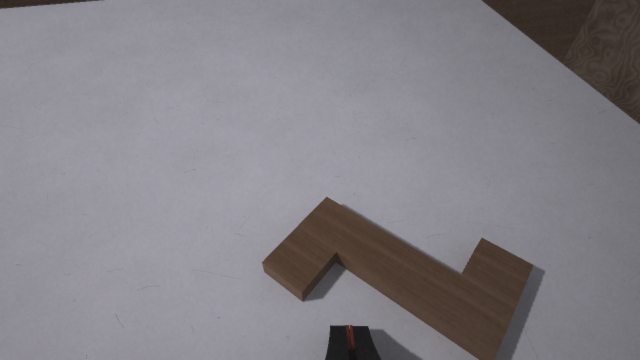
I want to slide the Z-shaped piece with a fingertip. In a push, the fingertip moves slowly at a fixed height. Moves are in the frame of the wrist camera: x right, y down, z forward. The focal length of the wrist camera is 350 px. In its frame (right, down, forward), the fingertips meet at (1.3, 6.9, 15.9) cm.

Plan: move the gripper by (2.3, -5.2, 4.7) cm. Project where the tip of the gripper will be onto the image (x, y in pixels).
(380, 208)

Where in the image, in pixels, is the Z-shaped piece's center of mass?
(395, 268)

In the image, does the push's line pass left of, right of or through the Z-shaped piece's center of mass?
Left of it

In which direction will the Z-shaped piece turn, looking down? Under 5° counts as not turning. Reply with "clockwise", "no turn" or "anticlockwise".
clockwise

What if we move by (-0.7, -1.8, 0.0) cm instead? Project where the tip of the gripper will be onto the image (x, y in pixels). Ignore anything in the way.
(333, 292)
